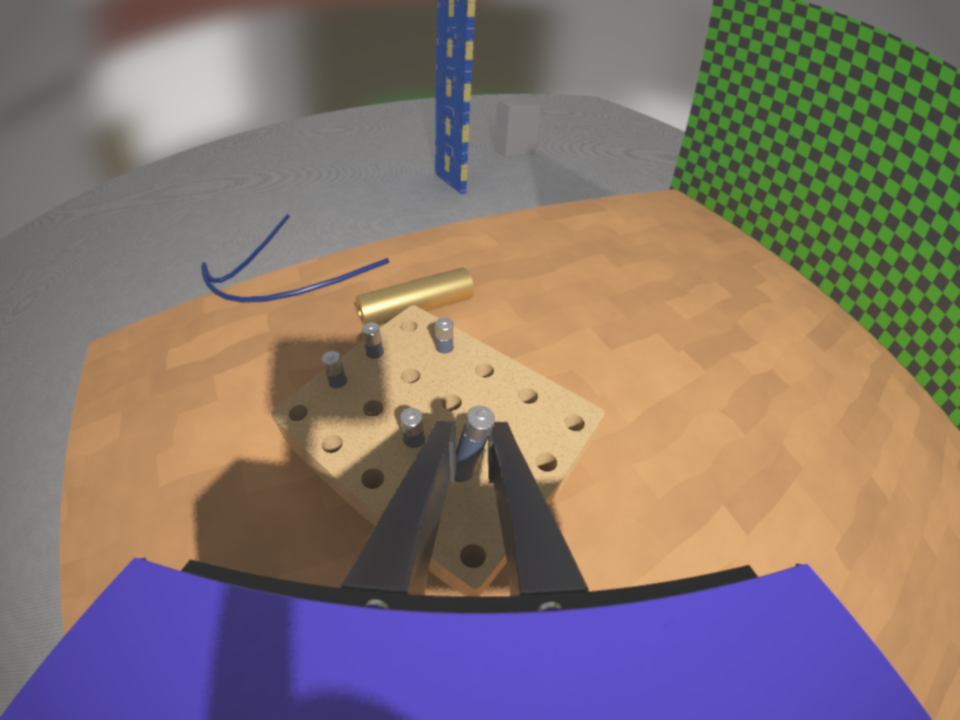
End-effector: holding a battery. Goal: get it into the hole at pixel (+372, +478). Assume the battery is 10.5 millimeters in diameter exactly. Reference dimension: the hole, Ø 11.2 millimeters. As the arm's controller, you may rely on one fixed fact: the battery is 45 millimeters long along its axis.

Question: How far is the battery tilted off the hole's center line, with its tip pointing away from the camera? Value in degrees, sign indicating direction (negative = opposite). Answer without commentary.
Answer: 2.7
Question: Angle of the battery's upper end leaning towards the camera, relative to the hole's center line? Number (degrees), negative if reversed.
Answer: 2.7
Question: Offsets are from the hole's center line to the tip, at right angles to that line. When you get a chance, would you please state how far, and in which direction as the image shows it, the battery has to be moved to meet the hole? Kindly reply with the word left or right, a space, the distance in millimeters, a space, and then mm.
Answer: left 41.4 mm
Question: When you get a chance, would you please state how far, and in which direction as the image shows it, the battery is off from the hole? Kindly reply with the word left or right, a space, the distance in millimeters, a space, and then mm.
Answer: right 41.4 mm
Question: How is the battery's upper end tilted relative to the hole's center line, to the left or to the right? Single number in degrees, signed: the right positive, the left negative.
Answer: 7.7
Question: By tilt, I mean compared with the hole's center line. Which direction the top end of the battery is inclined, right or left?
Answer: It is inclined to the right.
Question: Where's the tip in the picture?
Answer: (462, 471)
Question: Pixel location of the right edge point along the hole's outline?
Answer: (384, 477)
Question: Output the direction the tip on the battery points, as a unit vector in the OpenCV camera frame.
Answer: [-0.19, 0.67, 0.72]
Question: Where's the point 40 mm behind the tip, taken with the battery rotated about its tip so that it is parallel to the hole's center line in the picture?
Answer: (464, 420)
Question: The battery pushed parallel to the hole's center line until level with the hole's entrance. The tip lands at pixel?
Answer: (462, 480)
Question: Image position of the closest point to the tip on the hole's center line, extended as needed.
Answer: (369, 469)
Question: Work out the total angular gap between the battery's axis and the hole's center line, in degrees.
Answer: 8.2°
